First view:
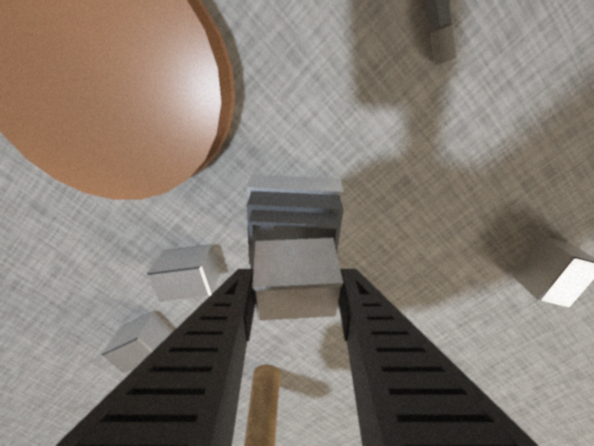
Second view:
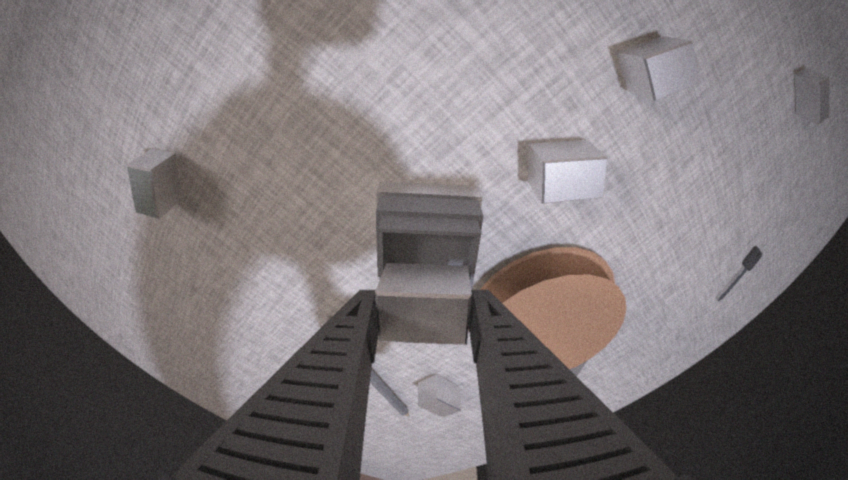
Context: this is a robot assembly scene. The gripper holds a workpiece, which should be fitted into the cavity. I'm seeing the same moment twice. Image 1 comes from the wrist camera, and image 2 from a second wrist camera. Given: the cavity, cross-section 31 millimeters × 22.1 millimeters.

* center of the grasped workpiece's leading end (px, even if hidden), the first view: [294, 255]
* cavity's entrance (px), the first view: [293, 251]
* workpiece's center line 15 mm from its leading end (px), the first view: [297, 290]
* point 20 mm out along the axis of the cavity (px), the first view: [292, 287]
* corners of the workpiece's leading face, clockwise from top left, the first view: [258, 241], [329, 238], [326, 267], [261, 271]
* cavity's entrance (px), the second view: [428, 262]
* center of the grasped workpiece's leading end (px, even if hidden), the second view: [426, 286]
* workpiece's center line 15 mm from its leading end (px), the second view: [423, 311]
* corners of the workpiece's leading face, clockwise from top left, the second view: [389, 264], [464, 266], [462, 307], [391, 305]
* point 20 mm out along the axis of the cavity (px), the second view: [428, 300]
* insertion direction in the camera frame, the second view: [0.00, -0.51, 0.86]
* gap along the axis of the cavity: 8.2 mm
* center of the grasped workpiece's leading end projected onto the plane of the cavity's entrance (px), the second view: [426, 272]
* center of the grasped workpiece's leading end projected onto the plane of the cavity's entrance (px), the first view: [294, 242]
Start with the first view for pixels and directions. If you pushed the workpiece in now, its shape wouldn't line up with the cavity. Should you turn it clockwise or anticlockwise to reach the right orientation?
Turn it clockwise.
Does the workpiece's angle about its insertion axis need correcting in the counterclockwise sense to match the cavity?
No.
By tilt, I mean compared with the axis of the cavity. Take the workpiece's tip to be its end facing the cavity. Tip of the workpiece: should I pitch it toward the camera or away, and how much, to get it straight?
Away, 10°
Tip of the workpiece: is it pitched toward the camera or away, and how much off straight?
Toward, 10°
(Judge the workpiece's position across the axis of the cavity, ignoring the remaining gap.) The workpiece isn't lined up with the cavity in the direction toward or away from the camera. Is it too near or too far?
Too near
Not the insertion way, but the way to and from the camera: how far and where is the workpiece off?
4.2 mm too close to the camera
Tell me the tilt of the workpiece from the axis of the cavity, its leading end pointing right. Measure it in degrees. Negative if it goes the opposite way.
-4
